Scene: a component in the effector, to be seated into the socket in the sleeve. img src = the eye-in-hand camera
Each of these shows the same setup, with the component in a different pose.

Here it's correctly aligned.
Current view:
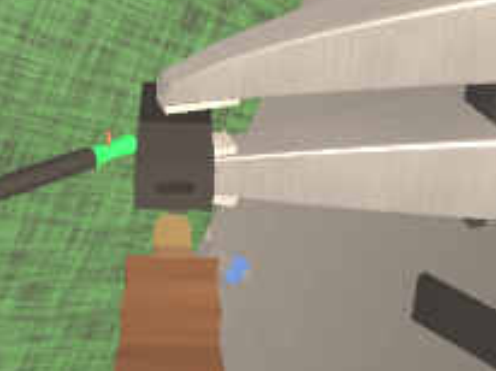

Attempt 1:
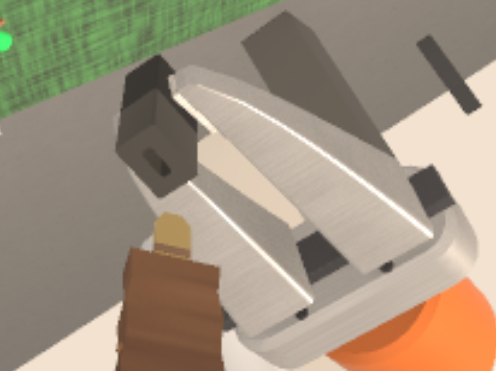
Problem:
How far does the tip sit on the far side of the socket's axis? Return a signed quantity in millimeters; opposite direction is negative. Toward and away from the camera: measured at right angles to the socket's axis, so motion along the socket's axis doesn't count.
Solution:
-3.1
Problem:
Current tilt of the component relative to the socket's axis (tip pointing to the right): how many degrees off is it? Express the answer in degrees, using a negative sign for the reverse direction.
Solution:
0.0
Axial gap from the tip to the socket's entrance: 25.9 mm

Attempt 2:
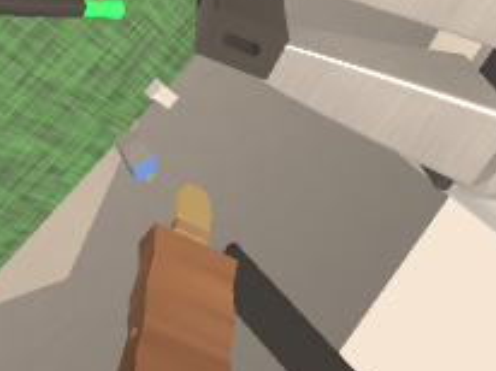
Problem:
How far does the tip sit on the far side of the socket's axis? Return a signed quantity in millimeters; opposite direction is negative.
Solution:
21.8
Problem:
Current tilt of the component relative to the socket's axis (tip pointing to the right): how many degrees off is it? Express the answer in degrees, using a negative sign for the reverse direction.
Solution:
2.6
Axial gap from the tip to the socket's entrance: 24.9 mm

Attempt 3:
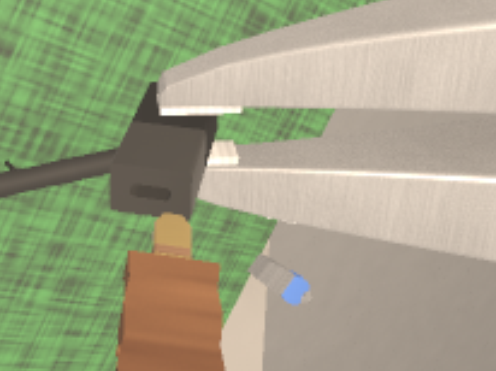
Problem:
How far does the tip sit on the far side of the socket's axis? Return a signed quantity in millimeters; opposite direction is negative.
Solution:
2.0
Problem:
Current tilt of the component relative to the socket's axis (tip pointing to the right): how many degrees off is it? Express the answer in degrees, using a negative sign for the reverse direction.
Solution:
-10.2
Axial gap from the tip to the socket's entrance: 2.6 mm

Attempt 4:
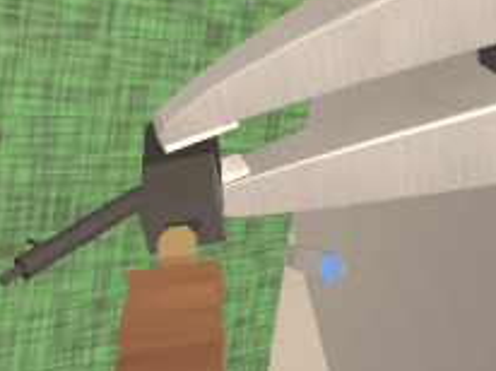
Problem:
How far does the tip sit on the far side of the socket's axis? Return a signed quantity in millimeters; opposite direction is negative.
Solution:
-6.0
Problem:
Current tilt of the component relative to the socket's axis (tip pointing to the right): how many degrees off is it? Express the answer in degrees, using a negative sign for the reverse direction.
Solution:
1.0
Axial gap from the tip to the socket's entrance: 8.6 mm

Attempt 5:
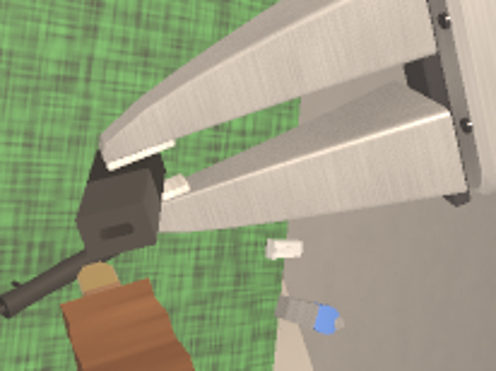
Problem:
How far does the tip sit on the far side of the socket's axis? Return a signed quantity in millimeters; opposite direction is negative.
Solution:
-7.2
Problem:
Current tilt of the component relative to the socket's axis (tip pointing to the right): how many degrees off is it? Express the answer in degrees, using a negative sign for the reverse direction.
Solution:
-16.6
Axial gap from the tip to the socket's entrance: 27.8 mm

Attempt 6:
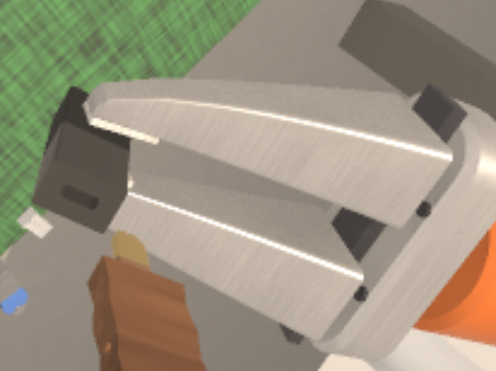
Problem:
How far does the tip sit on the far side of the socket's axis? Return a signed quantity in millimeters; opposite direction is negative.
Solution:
4.4
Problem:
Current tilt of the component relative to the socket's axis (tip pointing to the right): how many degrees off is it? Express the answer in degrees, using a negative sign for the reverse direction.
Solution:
-8.2
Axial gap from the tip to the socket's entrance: 6.7 mm

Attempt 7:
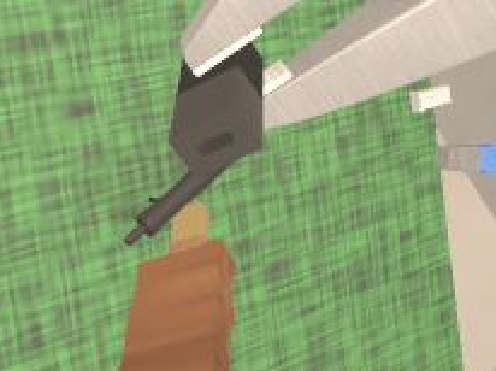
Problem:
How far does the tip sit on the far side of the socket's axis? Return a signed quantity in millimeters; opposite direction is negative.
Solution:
6.6
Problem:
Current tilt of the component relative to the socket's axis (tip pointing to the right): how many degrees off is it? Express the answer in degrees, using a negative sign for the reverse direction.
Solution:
0.0
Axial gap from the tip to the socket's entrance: 15.2 mm
